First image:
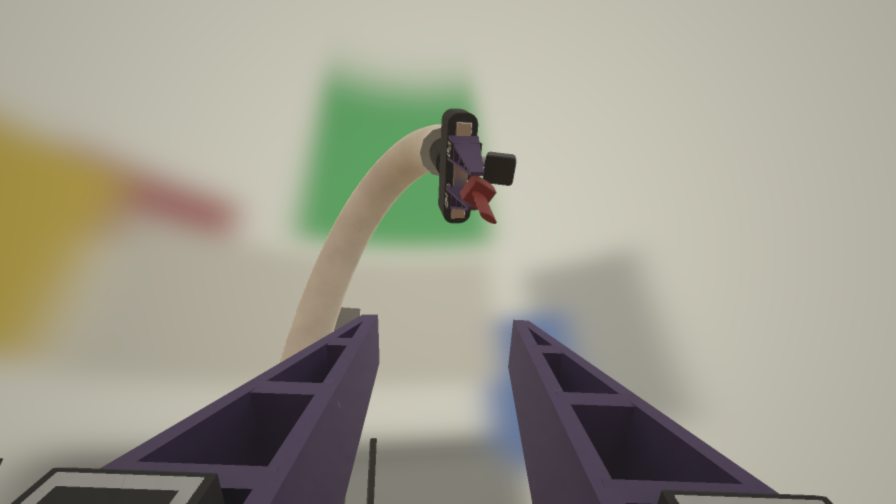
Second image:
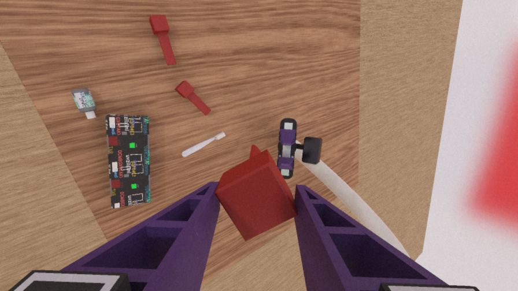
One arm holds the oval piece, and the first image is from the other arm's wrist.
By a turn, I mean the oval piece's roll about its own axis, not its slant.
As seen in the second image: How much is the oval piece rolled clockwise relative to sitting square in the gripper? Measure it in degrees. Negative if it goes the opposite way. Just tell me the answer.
-31

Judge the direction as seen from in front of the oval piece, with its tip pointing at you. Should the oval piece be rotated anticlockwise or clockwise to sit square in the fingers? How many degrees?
31° anticlockwise
